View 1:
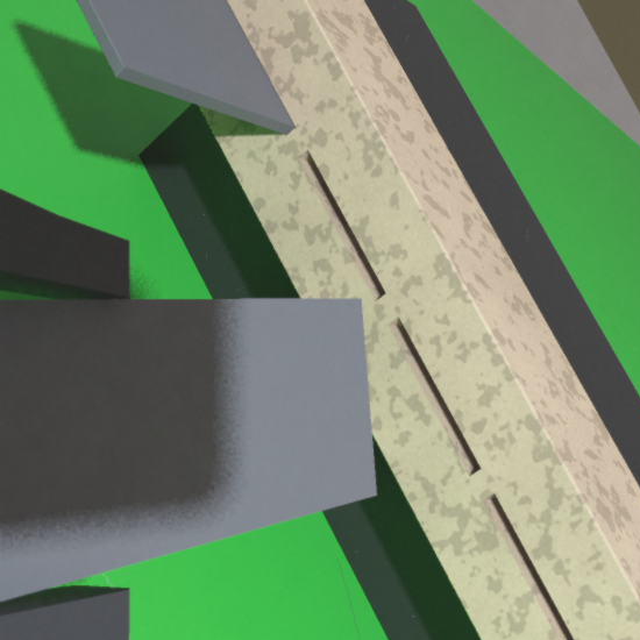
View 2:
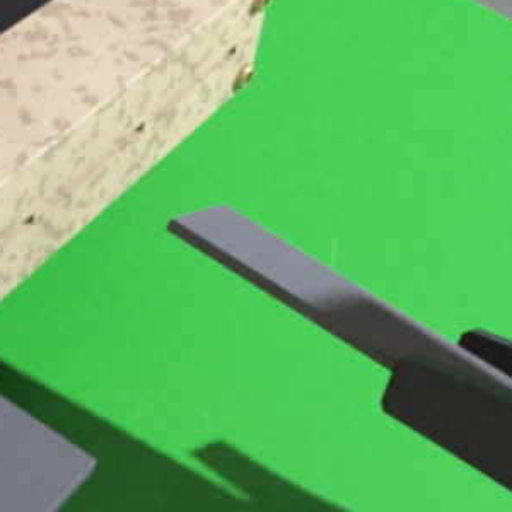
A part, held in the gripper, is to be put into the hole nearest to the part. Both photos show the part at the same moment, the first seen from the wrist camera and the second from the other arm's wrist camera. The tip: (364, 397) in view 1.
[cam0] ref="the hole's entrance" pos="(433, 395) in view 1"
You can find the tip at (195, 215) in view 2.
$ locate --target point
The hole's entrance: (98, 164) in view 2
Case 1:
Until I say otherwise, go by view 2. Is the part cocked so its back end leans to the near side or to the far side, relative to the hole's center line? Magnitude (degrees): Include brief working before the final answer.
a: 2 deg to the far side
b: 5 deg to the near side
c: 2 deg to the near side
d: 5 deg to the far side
If it were straight, the part would be seen about 73° from end-on
It's seen about 78° from end-on
Its back end leans 78 - 73 = 5° to the far side, so its tip points to the near side
Final answer: d
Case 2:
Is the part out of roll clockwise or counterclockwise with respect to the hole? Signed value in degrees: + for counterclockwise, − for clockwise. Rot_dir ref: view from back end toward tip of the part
-30
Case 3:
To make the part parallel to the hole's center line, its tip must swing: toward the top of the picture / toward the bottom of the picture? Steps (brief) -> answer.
Tip at (195, 215)
30 mm back along its center line: (333, 300)
If it were straight, that would be at (336, 291)
The difference has a component of 9.6 px toward the bottom of the picture
At about 5.44 px/mm, that's 9.6 / 5.44 = 1.8 mm
Its back end leans asin(1.8 / 30) = 3° that way, so its tip points toward the top of the picture
Final answer: down
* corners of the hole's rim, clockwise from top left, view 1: (387, 324), (398, 316), (481, 468), (469, 476)
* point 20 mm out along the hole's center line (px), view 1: (372, 398)
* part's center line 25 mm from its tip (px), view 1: (253, 413)
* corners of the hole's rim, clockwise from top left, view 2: (50, 199), (144, 120), (142, 131), (49, 210)
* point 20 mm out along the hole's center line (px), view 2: (183, 209)
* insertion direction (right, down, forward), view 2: [-0.77, -0.41, 0.48]
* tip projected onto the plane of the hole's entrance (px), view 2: (98, 163)
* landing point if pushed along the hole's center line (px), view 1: (434, 395)
